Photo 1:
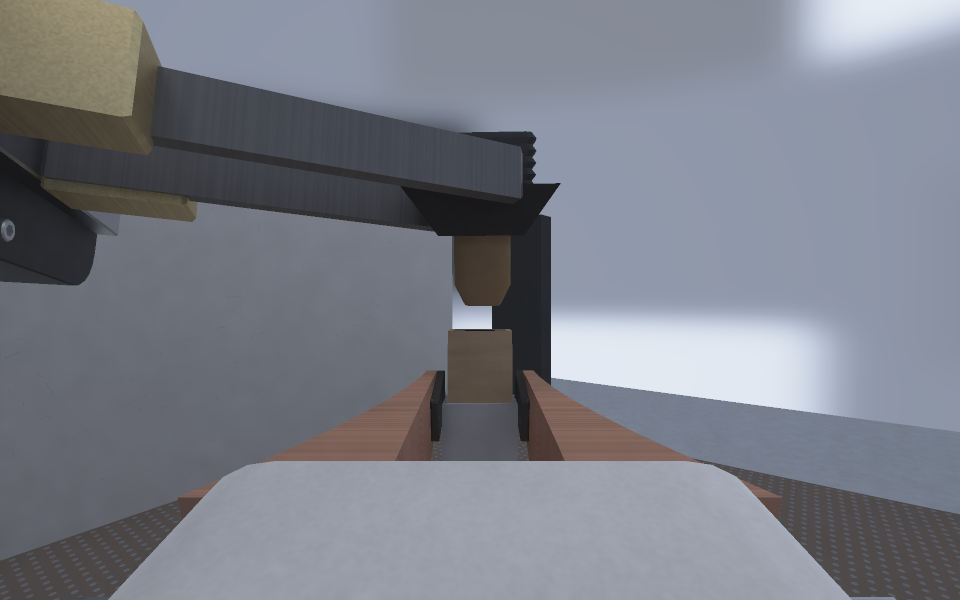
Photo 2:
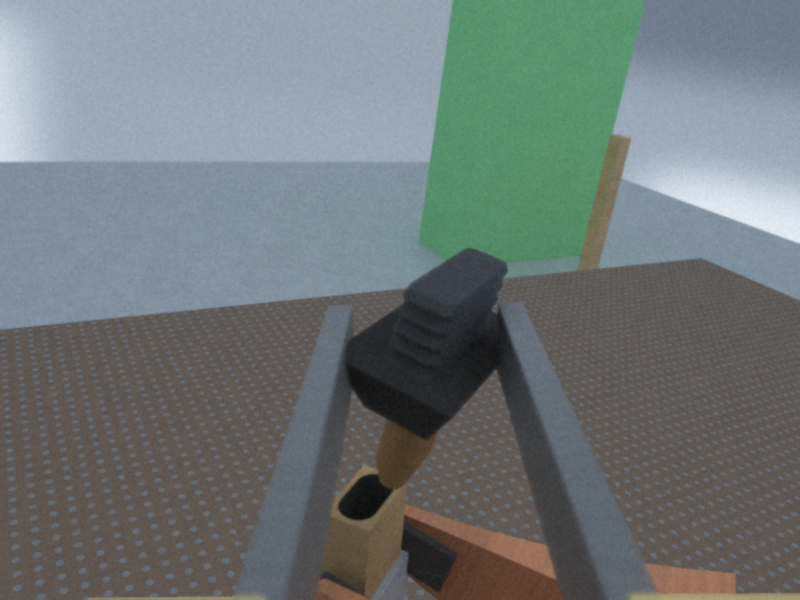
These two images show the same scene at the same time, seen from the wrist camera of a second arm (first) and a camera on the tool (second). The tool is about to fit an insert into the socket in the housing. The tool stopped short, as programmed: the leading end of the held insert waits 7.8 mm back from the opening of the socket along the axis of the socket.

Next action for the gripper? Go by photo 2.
Swing the insert's rear end 10 deg to the left and 5 deg away from the viewer, pivoting on its tip. Roll it 3 deg anticlockwise, as seen from its rear end. Move the insert 6.1 mm to the left and 1.8 mm away from the viewer. Then guide it straight in.
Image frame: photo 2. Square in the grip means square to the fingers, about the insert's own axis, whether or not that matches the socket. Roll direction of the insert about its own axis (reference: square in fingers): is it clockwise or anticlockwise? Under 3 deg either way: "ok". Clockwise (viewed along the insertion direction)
clockwise
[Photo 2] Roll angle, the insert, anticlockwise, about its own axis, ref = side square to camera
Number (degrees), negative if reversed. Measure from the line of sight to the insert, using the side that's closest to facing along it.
-16
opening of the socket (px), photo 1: (480, 330)
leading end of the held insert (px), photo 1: (482, 304)
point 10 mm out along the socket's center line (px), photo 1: (480, 297)
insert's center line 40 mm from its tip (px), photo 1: (481, 163)
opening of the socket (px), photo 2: (366, 495)
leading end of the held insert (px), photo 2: (397, 473)
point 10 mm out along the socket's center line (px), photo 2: (369, 457)
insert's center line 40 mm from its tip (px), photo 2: (450, 309)
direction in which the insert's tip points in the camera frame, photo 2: [-0.24, 0.86, 0.45]
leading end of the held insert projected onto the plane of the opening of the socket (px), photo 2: (394, 503)
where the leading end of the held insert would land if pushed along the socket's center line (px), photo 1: (482, 331)
